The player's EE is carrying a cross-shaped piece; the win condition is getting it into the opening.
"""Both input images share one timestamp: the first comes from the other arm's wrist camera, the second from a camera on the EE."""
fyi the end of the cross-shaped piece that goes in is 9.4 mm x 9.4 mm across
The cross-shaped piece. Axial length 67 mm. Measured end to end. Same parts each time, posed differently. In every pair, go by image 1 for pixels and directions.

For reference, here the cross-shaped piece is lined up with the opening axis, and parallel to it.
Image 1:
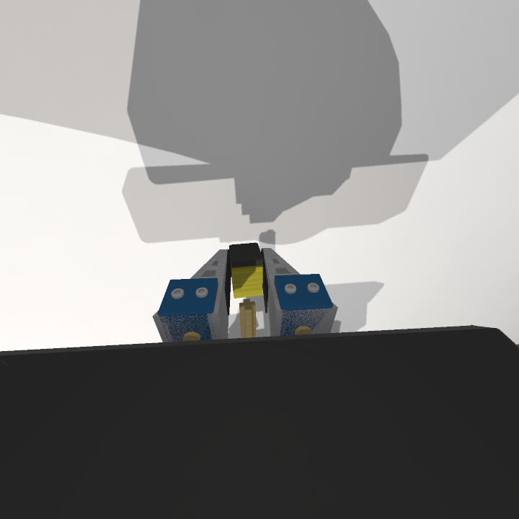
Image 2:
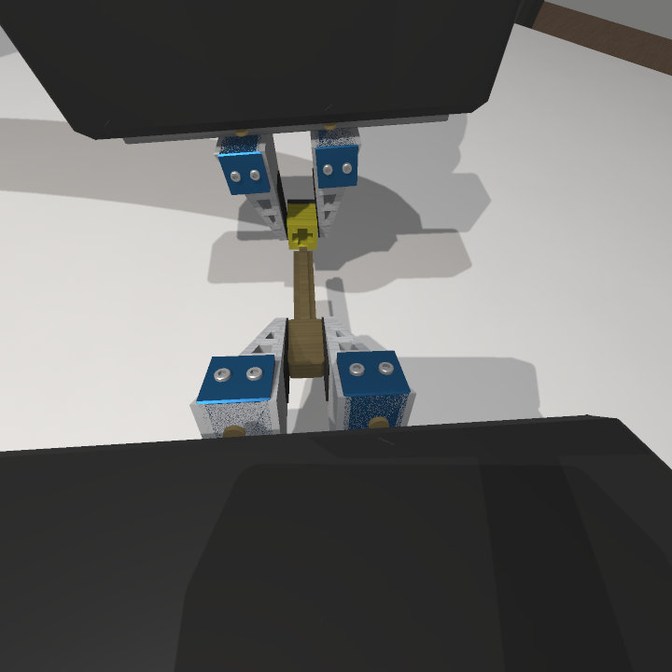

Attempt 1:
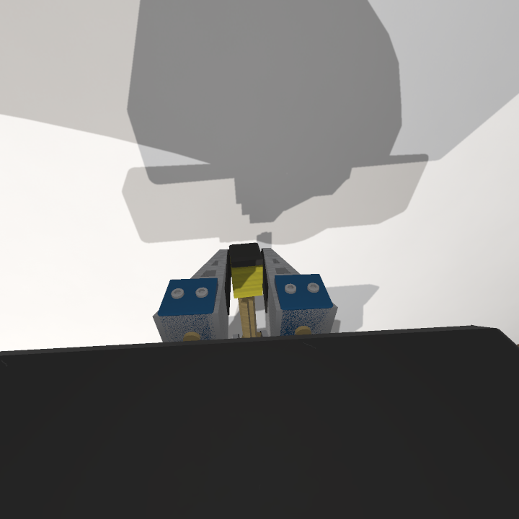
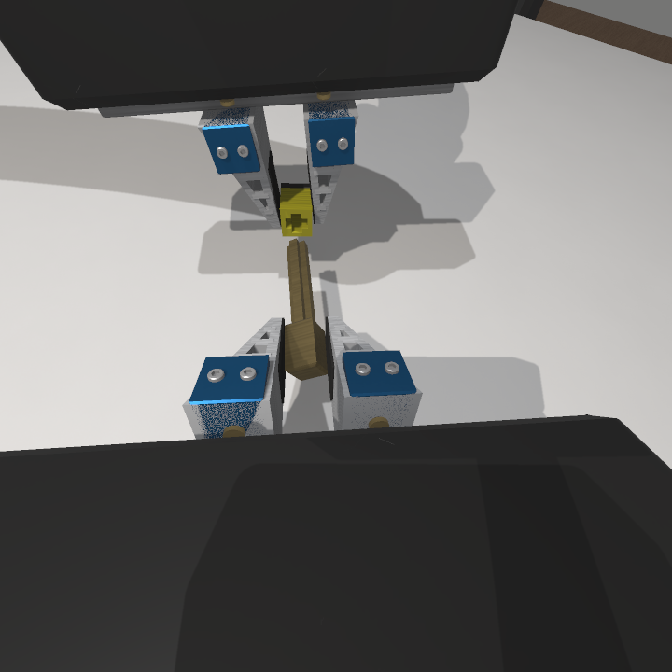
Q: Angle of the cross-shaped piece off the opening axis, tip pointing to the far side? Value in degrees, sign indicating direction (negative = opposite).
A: -6.7
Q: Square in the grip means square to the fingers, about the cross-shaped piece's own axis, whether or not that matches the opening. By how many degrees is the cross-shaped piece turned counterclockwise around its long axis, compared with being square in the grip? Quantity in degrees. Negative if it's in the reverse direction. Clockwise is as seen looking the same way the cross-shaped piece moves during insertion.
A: 24.2
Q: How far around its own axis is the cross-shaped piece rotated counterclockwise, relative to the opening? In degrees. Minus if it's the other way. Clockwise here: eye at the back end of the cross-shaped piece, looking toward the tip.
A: 24.4
